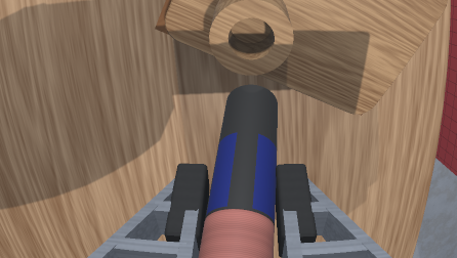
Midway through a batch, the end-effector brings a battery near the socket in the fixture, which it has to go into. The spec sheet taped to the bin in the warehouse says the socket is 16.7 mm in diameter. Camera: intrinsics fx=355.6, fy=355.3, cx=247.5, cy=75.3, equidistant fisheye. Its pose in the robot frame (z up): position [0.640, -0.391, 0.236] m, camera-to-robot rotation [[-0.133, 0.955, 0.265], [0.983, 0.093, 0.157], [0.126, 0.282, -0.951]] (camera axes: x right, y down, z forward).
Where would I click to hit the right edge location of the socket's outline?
(274, 39)

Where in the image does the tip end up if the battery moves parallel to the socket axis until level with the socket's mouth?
(251, 46)

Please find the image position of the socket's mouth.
(251, 39)

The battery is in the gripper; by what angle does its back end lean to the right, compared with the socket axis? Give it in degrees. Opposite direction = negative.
-4

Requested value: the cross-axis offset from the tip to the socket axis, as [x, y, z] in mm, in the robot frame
[-2.8, -0.4, 0.8]

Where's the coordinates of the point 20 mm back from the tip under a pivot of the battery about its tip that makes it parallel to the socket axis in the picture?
(252, 154)

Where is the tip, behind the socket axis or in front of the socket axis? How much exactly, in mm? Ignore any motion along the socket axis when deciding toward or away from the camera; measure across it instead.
2.9 mm behind

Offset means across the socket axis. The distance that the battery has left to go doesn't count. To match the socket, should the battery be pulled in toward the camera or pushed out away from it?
Pulled in

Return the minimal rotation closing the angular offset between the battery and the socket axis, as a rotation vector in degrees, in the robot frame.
[-3, -6, 0]

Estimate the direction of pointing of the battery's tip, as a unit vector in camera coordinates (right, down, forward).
[0.08, -0.60, 0.80]

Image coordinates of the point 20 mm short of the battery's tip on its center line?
(246, 159)

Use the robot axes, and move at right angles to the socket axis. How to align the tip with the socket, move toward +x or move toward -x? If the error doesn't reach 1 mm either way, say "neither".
-x

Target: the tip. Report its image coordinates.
(252, 103)

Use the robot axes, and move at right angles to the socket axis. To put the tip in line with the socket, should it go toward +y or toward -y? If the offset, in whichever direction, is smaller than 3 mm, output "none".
none

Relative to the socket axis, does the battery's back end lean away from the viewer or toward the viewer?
away

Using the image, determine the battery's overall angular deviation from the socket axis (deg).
7
